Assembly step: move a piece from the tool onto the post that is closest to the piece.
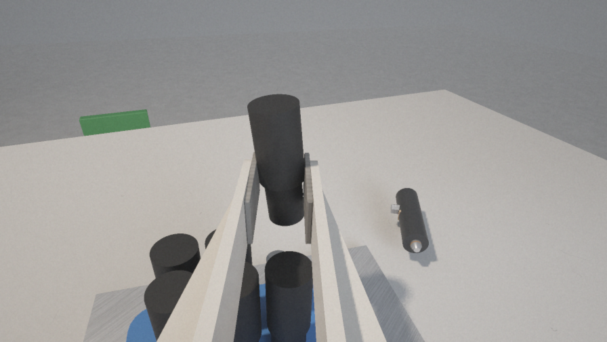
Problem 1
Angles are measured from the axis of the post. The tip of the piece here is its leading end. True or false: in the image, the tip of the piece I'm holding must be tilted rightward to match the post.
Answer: False
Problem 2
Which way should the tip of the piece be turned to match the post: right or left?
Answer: Left
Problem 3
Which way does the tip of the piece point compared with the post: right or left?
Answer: Right
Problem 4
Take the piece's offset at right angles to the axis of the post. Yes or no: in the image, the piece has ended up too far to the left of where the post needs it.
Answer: No
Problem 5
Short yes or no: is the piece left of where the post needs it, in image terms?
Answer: No
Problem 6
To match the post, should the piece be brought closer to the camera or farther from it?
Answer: Closer
